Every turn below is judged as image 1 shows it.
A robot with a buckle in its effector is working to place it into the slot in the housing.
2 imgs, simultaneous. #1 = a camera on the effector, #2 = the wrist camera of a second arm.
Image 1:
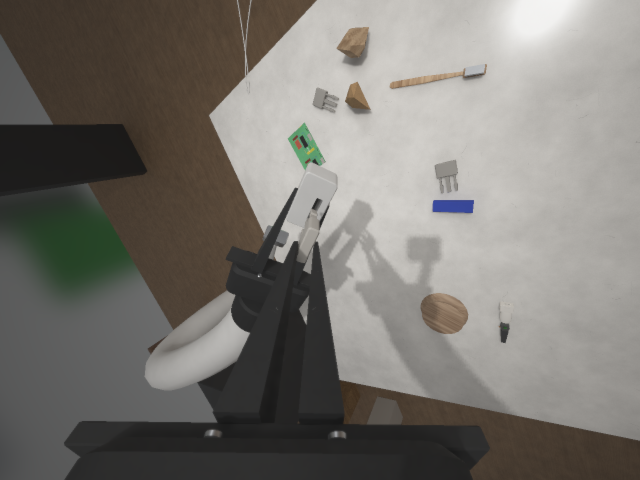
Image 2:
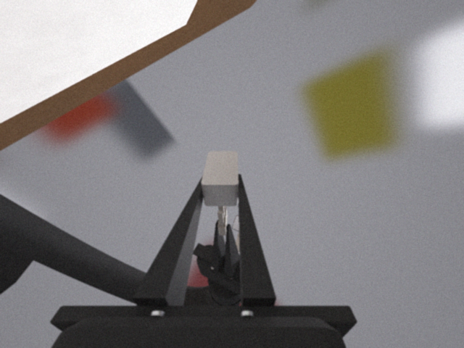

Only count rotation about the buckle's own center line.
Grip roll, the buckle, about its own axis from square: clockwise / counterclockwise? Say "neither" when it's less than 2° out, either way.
clockwise
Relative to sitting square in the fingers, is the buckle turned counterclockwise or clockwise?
clockwise
